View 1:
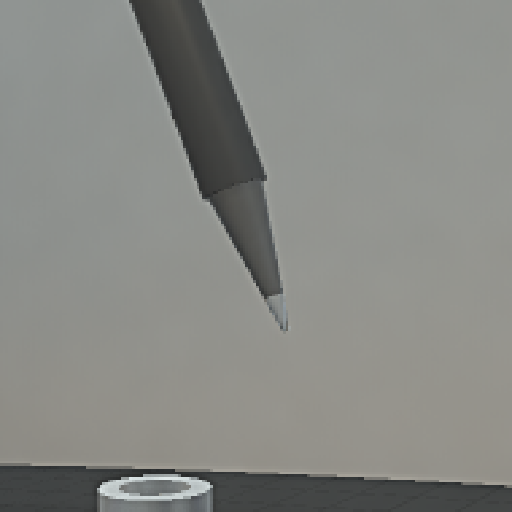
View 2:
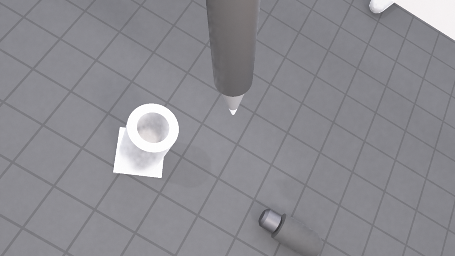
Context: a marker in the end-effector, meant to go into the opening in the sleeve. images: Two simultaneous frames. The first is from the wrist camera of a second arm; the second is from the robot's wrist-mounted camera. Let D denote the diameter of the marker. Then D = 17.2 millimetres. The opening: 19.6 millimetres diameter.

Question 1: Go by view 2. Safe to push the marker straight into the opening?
No. Swing the marker's rear end 20° right, pivoting on its leading end. Move the marker 35.4 mm left and 2.0 mm up in the image. Then slide it straight in.
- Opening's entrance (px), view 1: [154, 487]
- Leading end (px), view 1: [286, 331]
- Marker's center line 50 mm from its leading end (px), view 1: [220, 149]
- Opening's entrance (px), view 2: [153, 127]
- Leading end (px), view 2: [233, 113]
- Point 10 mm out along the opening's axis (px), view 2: [156, 121]
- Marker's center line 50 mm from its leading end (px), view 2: [233, 66]
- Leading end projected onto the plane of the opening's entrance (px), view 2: [210, 137]
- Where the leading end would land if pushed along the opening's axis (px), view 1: [284, 492]

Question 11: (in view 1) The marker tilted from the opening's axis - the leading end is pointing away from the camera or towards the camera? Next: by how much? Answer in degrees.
Towards, 4°

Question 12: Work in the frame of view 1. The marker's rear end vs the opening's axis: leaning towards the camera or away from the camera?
Away
